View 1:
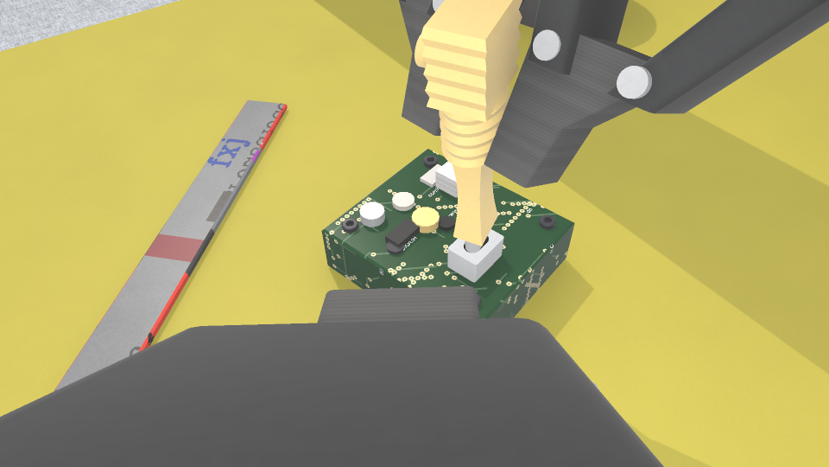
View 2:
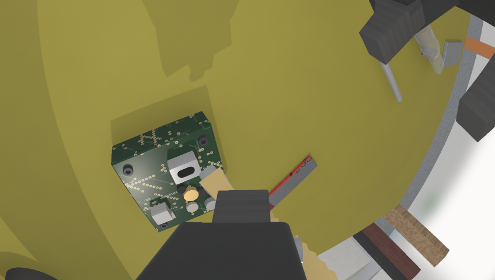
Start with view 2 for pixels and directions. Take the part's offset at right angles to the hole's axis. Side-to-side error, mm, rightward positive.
8 mm
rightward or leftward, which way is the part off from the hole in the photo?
rightward
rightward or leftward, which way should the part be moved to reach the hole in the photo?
leftward
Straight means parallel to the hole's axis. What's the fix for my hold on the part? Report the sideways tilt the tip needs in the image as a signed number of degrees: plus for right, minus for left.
7°
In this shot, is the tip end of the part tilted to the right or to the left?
It's tilted to the left.
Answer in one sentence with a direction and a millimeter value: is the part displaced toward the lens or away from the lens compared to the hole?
It is displaced 4 mm toward the lens.
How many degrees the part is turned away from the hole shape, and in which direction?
13° counterclockwise
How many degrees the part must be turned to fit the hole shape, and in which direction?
13° clockwise
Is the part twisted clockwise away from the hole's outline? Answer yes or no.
No
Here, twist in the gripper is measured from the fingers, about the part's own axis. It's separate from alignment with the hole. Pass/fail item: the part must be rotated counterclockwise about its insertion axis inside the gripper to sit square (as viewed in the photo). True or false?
False
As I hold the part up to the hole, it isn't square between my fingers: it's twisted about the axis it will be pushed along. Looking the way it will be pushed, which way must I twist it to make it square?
Clockwise
